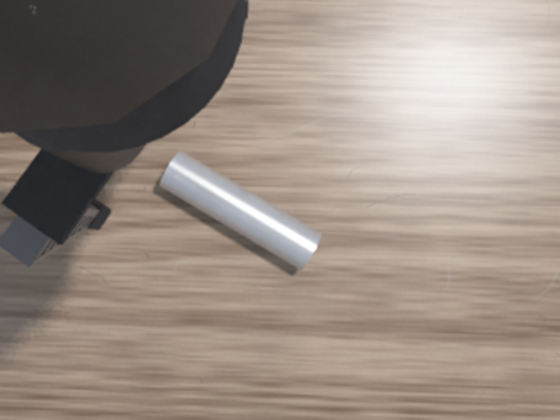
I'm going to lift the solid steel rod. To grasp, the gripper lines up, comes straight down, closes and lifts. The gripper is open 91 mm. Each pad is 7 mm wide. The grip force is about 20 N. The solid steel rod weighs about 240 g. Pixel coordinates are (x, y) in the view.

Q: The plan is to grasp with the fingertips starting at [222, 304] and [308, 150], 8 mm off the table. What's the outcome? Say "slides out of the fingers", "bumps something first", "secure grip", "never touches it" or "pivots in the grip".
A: secure grip
